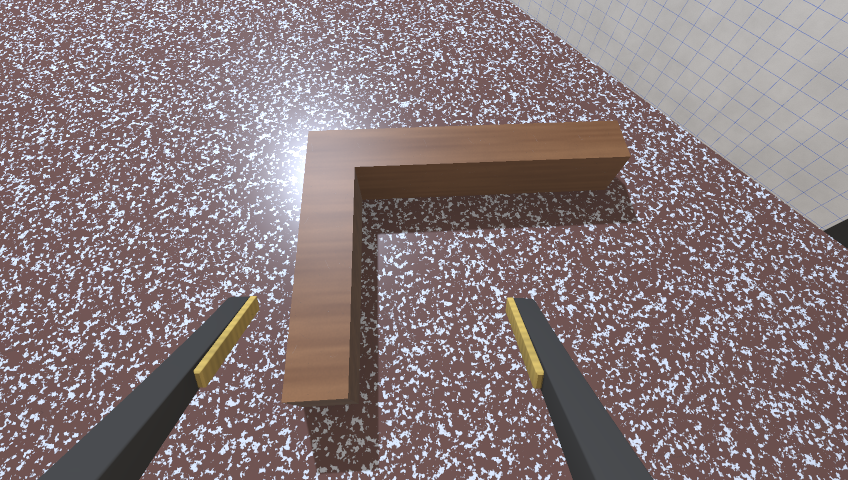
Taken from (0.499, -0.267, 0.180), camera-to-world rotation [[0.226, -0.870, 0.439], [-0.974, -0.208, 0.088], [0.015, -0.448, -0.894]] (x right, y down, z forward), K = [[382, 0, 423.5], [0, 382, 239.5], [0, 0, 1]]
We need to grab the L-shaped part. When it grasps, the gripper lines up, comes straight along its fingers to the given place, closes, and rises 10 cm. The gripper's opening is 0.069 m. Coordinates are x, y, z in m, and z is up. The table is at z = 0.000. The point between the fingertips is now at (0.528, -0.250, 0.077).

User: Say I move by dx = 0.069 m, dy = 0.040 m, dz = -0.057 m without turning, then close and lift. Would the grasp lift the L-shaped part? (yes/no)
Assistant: yes
